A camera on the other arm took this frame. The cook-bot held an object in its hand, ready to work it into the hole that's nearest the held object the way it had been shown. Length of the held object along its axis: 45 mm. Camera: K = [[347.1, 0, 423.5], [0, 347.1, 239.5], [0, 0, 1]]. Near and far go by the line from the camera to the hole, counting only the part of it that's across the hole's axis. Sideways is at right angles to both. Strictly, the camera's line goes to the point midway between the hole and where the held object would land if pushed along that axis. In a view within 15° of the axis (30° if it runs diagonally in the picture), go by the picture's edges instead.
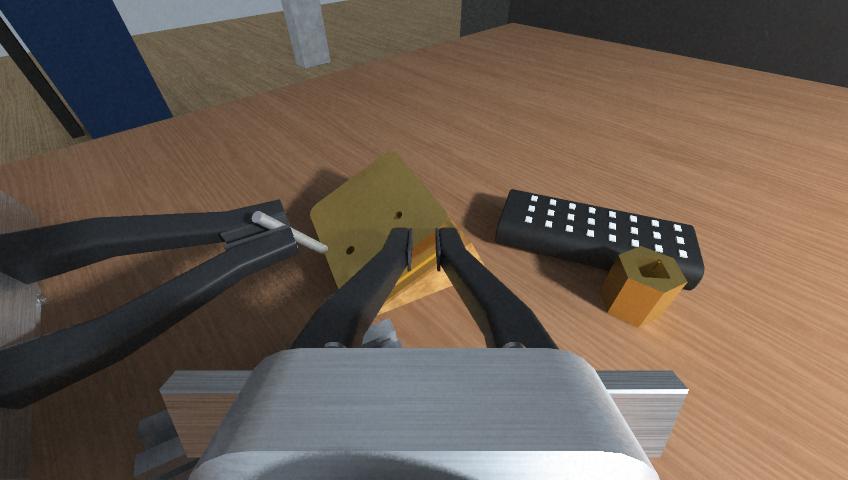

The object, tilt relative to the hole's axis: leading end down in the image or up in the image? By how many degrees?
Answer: Up, 8°

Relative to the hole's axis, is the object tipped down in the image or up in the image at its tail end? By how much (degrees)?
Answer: Down, 8°

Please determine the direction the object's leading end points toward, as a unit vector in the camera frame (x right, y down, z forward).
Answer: [0.32, 0.31, 0.90]

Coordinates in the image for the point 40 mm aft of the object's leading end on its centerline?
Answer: (266, 221)

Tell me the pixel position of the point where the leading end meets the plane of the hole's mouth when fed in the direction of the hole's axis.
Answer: (337, 261)

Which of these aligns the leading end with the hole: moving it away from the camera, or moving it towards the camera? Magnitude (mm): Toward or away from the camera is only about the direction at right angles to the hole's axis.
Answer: Towards, 1.6 mm

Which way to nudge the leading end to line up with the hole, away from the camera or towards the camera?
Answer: Towards

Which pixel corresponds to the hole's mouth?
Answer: (350, 250)

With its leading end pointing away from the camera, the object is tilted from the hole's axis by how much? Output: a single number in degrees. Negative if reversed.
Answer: +13

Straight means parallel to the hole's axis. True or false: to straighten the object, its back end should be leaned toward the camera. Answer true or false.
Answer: false

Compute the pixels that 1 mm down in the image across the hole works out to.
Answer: 1.9

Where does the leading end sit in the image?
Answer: (323, 249)
